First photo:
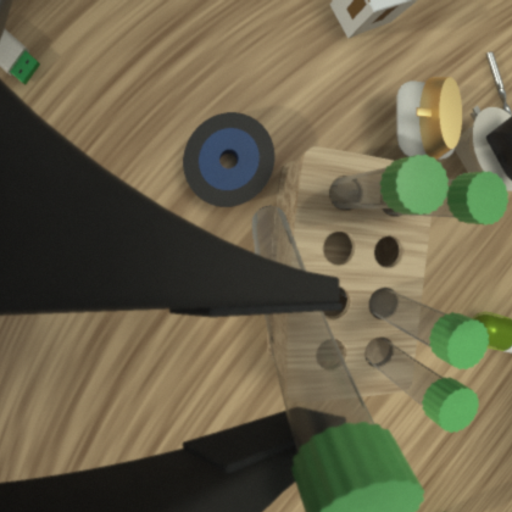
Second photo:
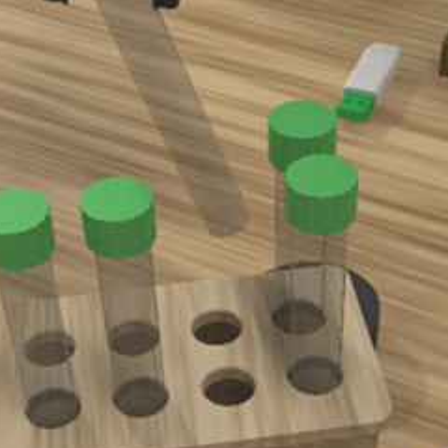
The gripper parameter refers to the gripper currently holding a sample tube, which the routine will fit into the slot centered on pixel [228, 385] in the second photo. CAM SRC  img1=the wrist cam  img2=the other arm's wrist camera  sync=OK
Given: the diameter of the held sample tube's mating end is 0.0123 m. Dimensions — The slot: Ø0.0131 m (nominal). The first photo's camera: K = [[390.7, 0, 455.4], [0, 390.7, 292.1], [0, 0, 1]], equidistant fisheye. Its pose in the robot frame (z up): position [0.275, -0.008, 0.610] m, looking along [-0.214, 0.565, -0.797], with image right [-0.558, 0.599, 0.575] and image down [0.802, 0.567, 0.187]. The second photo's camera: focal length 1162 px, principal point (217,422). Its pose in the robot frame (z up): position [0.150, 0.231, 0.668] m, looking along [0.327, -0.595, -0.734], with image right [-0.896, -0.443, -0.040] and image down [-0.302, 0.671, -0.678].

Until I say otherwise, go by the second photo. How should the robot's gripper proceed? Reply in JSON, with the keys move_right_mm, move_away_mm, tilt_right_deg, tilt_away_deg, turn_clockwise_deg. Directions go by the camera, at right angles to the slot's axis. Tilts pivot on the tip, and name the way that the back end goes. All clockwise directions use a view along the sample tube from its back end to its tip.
{"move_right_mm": -1.9, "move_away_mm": -51.7, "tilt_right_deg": 18, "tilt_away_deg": 1, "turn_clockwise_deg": 0}
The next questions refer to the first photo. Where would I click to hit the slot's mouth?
(389,252)
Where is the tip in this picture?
(269,222)
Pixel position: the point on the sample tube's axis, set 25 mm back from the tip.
(276,252)
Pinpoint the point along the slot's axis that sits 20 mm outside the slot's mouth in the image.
(412,257)
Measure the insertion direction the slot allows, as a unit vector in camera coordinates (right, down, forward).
[-0.57, -0.19, 0.80]
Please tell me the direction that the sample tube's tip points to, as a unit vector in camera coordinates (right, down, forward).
[-0.49, -0.49, 0.72]
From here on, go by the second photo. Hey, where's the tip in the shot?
(229,223)
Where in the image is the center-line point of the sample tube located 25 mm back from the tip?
(195,150)
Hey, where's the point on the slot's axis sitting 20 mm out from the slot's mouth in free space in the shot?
(226,324)
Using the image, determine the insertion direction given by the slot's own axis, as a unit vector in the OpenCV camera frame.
[0.04, 0.68, 0.73]
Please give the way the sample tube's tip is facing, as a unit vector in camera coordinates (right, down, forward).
[0.35, 0.62, 0.70]
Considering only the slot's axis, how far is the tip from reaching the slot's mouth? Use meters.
0.009 m
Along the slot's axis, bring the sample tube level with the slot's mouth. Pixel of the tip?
(230,250)
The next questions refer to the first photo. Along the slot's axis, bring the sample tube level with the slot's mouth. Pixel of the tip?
(265,221)
